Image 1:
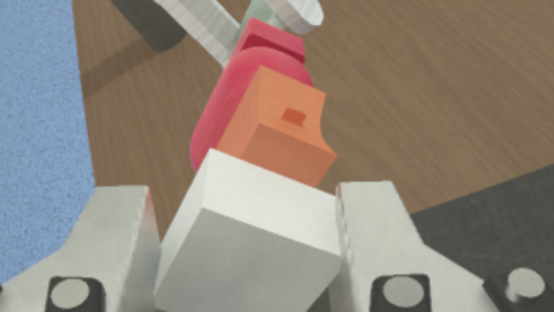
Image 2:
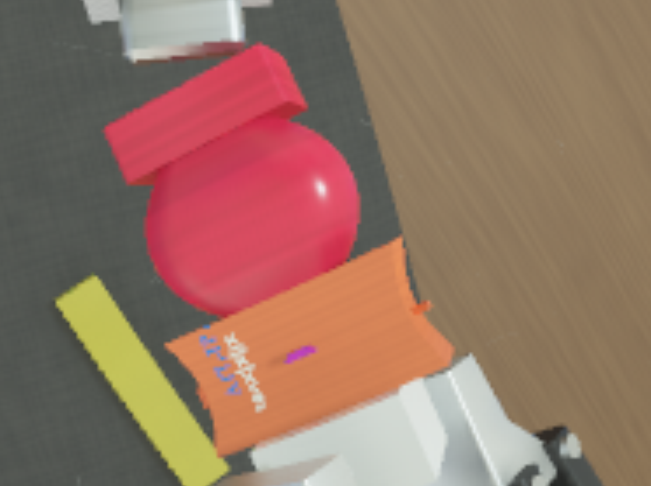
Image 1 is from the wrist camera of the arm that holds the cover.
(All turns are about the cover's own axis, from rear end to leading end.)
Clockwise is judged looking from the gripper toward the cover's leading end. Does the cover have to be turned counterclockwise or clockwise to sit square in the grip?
counterclockwise
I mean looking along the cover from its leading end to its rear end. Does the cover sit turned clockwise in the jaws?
no
